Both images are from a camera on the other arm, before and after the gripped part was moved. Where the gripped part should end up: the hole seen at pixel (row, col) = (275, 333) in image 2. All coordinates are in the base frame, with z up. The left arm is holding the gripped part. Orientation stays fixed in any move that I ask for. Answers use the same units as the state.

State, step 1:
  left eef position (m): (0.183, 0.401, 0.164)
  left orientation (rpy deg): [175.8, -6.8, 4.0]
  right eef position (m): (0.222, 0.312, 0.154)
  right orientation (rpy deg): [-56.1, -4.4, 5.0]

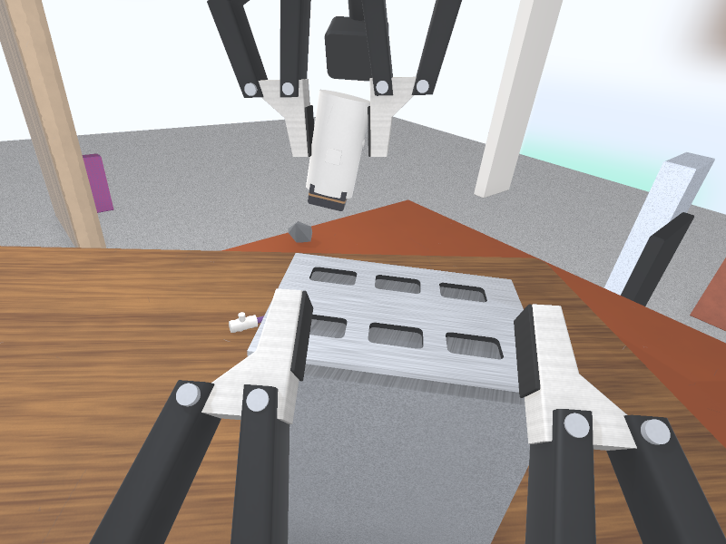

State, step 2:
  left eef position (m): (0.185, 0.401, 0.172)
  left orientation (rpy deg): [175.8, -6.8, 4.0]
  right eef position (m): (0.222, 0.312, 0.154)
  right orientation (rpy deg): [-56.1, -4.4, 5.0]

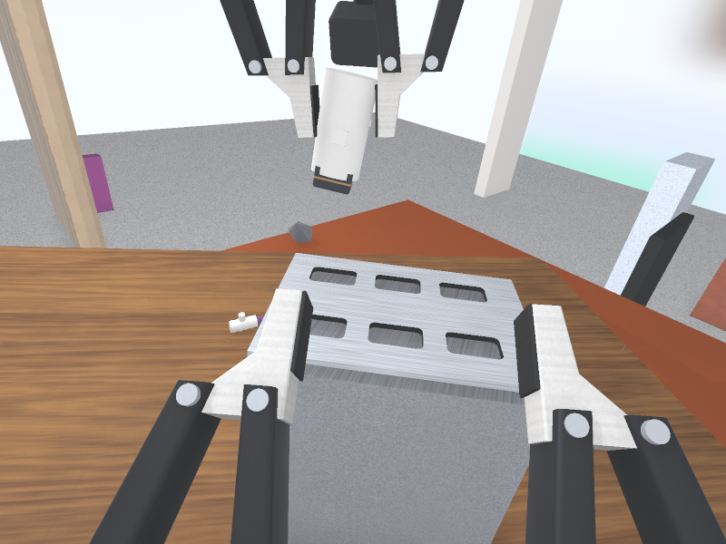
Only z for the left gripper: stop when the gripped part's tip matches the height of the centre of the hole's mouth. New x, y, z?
(0.185, 0.401, 0.145)

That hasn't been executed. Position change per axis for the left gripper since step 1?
(0.002, 0.000, 0.008)

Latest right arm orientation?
[-56.1, -4.4, 5.0]

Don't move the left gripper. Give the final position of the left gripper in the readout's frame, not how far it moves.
(0.185, 0.401, 0.172)
